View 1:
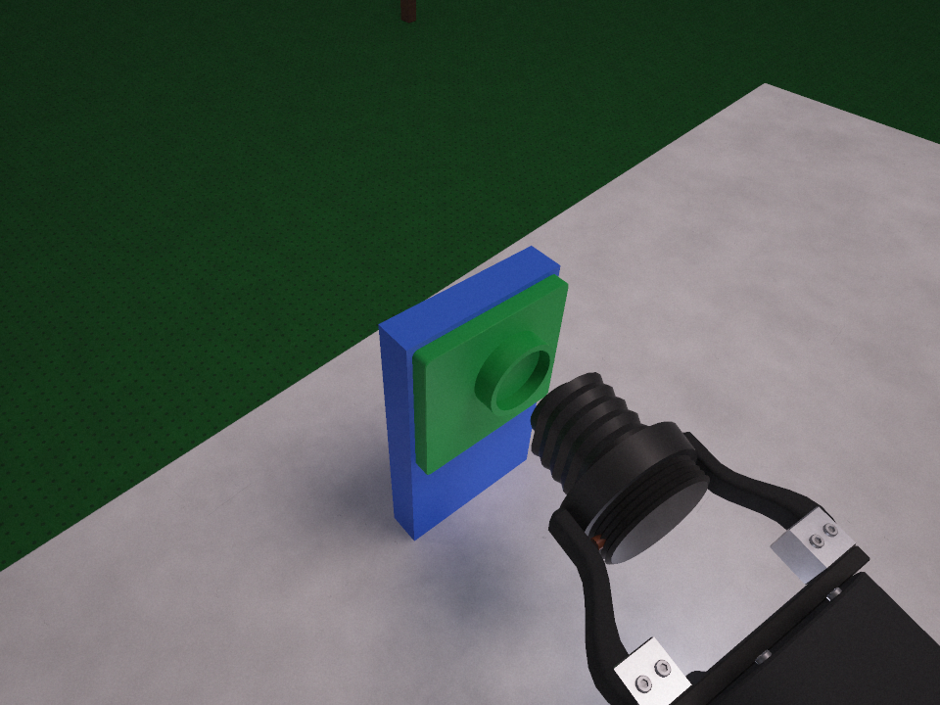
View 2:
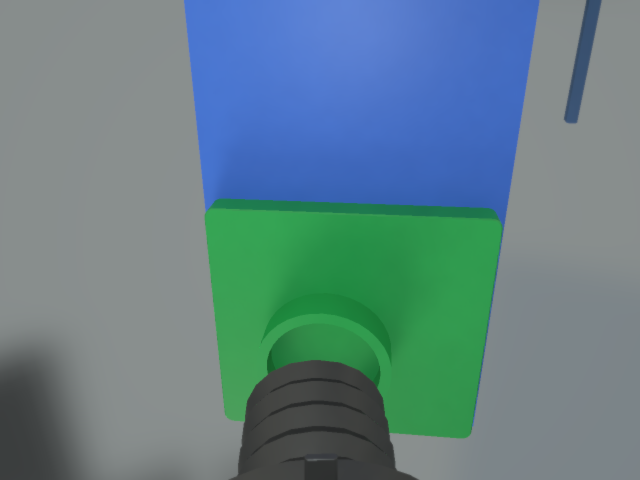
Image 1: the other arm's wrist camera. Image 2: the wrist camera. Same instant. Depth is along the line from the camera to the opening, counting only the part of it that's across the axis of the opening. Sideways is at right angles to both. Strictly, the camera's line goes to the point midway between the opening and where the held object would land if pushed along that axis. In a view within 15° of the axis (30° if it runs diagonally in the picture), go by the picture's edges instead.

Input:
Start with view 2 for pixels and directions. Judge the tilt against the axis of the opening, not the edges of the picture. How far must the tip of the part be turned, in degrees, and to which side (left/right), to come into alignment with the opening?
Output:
8 degrees, right
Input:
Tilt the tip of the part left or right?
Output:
Right
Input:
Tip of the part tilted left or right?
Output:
Left
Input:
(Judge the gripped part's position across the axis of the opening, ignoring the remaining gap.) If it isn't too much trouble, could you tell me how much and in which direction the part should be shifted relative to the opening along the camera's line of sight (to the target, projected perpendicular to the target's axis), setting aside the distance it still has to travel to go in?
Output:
2 mm toward the camera
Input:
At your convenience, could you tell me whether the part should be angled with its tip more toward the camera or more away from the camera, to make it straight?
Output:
Toward
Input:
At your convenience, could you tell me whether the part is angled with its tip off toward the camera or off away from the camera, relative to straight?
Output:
Away
